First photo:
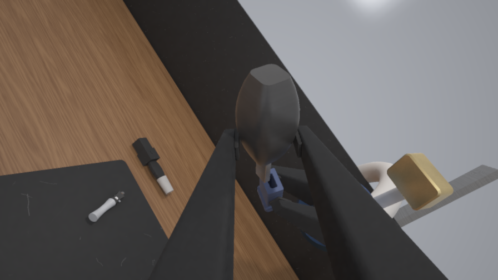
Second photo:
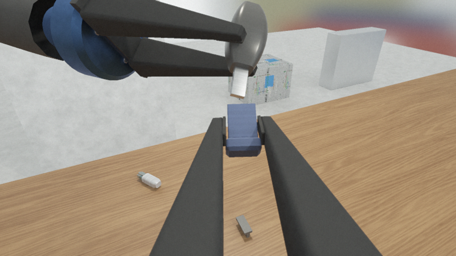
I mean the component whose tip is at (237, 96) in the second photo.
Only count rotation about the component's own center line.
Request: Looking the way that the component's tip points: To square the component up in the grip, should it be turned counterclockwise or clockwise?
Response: Clockwise
